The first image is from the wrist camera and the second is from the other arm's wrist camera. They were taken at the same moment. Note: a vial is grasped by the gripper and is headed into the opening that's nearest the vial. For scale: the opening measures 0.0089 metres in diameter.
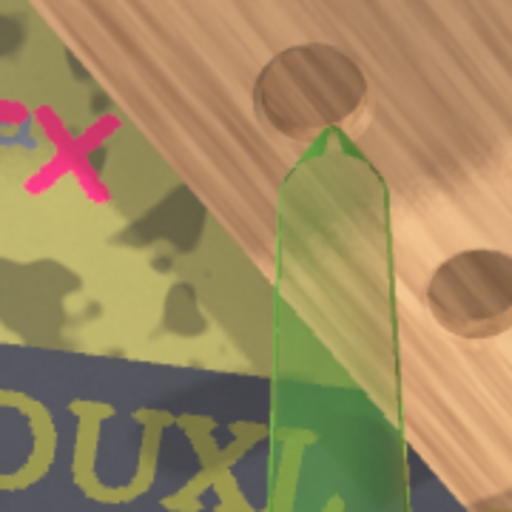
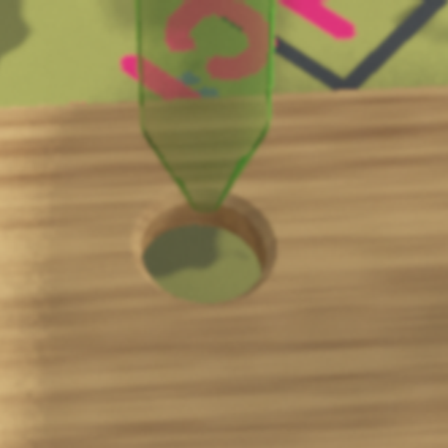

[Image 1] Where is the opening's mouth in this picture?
(314, 99)
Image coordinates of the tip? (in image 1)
(332, 136)
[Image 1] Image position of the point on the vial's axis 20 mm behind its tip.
(335, 324)
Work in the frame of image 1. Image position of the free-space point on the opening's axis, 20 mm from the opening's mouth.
(316, 242)
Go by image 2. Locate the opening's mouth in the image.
(204, 245)
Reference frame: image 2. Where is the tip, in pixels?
(205, 201)
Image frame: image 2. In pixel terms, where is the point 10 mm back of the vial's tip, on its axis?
(205, 87)
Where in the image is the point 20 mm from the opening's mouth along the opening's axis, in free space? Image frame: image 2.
(237, 34)
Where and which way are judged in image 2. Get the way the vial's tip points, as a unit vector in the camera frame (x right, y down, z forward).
[0.07, 0.50, 0.86]
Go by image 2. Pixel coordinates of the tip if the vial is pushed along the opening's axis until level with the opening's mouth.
(196, 260)
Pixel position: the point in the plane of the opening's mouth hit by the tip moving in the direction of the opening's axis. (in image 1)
(331, 97)
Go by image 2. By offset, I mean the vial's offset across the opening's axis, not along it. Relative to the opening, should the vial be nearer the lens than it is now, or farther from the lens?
Farther
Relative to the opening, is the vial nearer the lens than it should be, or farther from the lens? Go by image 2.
Nearer
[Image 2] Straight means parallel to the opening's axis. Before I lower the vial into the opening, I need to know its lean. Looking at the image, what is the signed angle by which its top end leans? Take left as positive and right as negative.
6°
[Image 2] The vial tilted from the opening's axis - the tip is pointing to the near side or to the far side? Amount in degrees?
3° to the near side
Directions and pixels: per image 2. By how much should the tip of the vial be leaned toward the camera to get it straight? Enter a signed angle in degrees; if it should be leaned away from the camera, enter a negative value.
-3°
